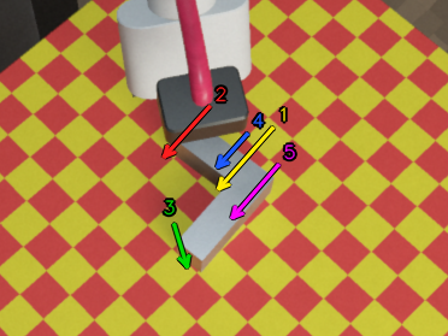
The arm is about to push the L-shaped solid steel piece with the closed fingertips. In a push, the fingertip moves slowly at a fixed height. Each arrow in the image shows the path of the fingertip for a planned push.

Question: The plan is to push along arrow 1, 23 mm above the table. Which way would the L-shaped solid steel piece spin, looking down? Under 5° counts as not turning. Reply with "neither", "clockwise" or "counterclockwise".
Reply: neither
